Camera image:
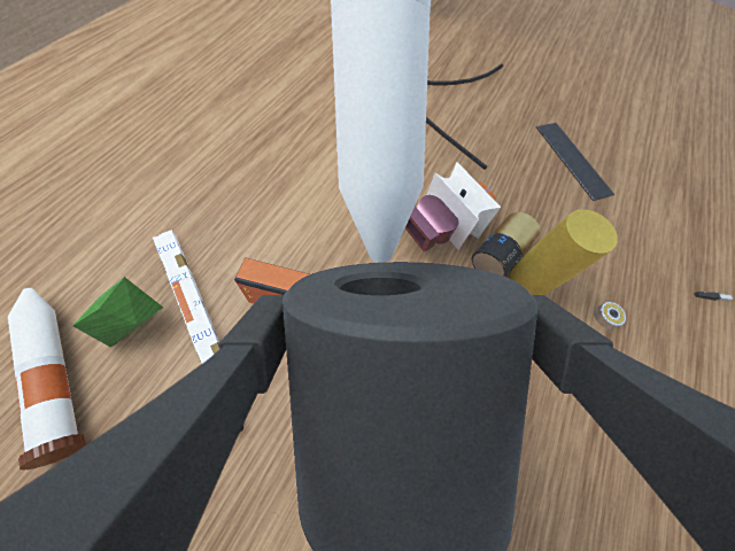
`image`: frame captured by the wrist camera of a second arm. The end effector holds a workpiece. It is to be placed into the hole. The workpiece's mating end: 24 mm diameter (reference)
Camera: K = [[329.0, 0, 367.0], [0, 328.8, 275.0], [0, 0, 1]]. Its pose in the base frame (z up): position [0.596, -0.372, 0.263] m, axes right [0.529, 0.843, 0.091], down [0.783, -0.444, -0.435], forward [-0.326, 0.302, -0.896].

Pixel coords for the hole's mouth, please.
(380, 282)
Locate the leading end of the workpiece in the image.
(380, 259)
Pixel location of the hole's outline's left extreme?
(340, 282)
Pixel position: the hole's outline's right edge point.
(420, 281)
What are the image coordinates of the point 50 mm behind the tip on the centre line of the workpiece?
(380, 73)
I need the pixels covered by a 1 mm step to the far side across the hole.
0.8
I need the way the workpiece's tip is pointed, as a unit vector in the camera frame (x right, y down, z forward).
[0.01, 0.95, 0.32]
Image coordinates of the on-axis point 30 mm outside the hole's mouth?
(380, 182)
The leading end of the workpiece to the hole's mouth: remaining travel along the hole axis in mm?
7.2 mm
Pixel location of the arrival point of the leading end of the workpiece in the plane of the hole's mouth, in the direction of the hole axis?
(381, 282)
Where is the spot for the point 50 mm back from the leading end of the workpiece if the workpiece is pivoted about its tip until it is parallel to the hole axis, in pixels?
(380, 78)
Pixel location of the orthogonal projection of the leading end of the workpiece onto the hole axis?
(380, 259)
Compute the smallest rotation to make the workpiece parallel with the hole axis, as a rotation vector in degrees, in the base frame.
[-3, -4, -1]
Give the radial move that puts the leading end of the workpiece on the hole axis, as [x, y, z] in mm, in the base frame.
[-0.2, 0.0, -0.2]
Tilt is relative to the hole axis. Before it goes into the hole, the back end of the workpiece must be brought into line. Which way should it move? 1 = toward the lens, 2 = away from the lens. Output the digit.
2
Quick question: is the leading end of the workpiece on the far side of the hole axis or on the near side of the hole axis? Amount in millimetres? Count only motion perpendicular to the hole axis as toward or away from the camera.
Near side, 0.3 mm
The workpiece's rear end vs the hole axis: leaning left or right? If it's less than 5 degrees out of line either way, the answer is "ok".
ok
